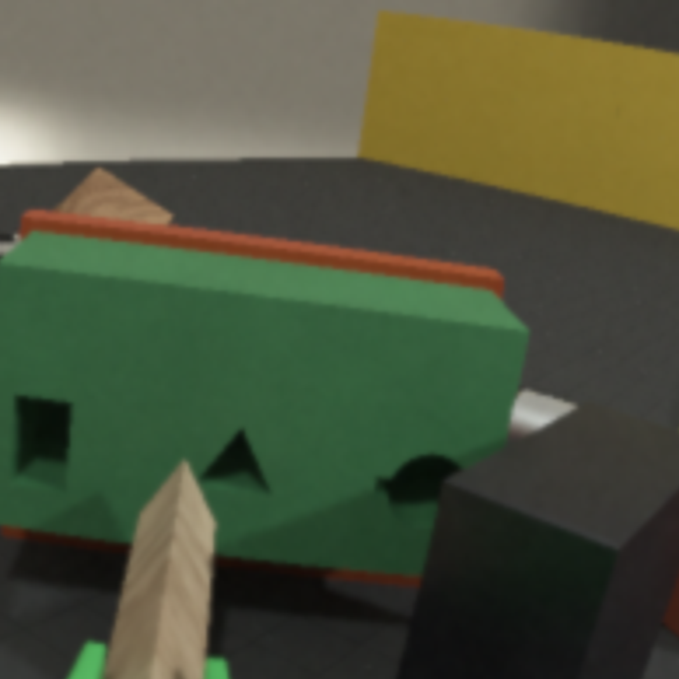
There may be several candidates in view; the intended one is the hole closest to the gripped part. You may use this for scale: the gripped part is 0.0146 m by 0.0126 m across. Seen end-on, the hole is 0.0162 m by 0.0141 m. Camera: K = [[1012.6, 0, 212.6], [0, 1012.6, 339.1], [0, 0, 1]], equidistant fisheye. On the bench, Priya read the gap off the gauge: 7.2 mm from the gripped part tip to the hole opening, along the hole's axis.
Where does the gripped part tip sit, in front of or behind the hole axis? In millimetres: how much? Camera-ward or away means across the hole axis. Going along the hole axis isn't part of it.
Behind, 3.8 mm
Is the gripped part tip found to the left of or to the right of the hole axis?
Left
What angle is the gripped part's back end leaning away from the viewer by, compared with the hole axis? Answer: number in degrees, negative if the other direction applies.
0
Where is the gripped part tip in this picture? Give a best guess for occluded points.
(180, 497)
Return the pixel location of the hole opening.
(235, 469)
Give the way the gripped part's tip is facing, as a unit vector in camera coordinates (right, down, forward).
[0.03, -0.28, 0.96]
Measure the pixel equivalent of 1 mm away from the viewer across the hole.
4.6
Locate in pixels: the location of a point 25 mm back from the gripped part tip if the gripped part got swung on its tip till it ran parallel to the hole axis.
(170, 559)
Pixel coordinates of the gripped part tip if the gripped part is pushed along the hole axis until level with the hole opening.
(182, 482)
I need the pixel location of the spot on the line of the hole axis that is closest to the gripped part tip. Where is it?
(235, 484)
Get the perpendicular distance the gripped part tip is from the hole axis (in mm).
11.0 mm
